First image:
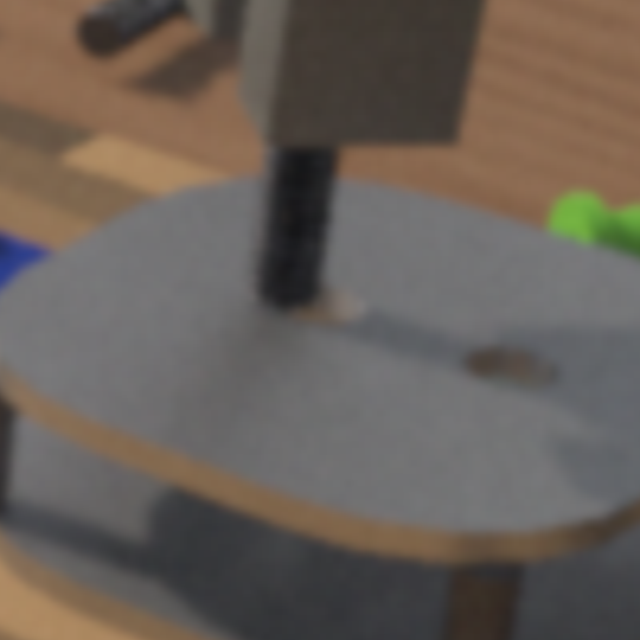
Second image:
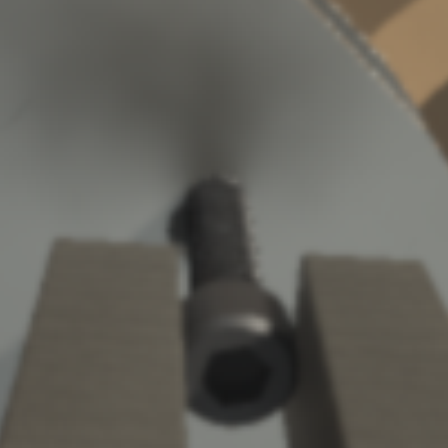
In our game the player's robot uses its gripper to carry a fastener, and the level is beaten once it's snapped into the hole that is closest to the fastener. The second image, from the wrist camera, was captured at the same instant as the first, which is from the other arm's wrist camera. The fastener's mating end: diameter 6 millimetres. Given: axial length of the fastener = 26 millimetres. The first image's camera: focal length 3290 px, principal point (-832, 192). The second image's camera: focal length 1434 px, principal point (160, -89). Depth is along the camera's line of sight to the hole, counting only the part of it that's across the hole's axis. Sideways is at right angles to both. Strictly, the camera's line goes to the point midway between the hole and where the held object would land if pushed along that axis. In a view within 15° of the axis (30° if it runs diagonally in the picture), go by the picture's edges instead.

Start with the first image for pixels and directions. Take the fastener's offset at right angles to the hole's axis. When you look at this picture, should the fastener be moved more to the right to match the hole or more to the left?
right
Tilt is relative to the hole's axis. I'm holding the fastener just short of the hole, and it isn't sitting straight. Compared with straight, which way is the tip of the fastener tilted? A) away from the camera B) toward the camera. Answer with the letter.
A
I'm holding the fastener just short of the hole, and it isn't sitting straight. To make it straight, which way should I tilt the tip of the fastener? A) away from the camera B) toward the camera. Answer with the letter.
B
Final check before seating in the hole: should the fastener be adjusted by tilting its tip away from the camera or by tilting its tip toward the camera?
It should be adjusted by tilting its tip 3° toward the camera.
